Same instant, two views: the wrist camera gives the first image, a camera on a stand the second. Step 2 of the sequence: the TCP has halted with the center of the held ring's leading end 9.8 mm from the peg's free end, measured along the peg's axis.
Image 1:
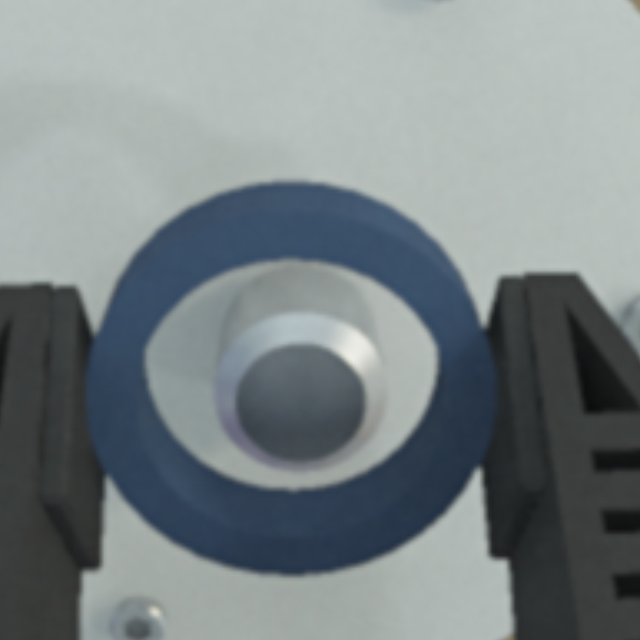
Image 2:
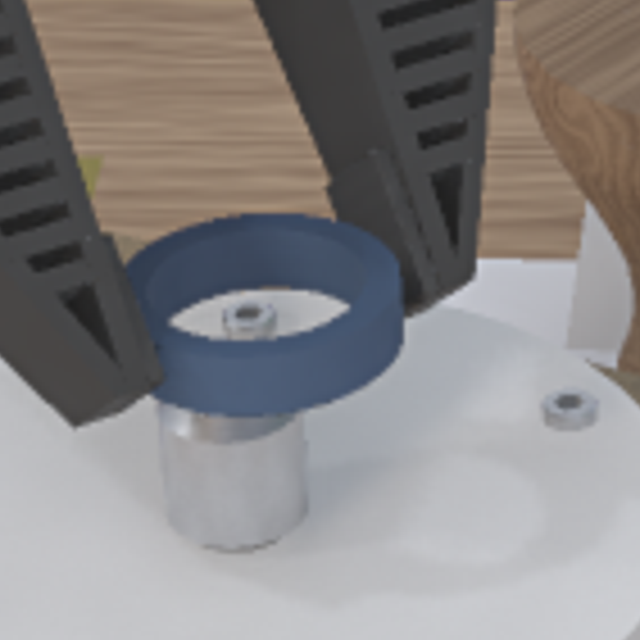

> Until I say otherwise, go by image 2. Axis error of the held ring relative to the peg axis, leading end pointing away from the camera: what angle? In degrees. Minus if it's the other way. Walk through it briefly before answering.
If it were straight, the held ring would be seen about 57° from end-on
It's seen about 60° from end-on
Its back end leans 60 - 57 = 3° away from the camera, so its leading end points towards the camera
=> -3
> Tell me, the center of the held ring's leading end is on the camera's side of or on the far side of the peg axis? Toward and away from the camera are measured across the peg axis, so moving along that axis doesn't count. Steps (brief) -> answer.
Image 2: leading end at (261, 343), peg at (228, 387)
Image 1: leading end at (291, 363), peg at (301, 403)
Let g be the gap along the axis, d the offset away from image 2's camera, and s the offset to the right in image 2
s ≈ 3.9 mm
In image 2 it looks 4.3 mm out along the axis: 0.83 g + 0.55 d = 4.3
In image 1 it looks -3.2 mm out along the axis: 0.41 g + 0.83 d - 0.38 s = -3.2
Solving: g = 9.7 mm, d = -6.9 mm
=> Camera's side
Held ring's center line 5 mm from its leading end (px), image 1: (291, 392)
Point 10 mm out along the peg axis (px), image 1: (302, 455)
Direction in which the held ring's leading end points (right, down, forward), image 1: [-0.02, -0.42, 0.91]
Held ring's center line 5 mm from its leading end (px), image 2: (258, 302)
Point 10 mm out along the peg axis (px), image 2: (222, 308)
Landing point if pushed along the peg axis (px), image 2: (267, 420)
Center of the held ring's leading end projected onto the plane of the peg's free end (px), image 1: (291, 319)
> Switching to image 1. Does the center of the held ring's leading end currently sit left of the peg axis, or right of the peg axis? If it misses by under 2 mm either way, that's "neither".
neither
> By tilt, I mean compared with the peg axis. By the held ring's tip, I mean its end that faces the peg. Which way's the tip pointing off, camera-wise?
Toward the camera.
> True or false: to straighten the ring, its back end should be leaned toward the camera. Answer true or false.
true
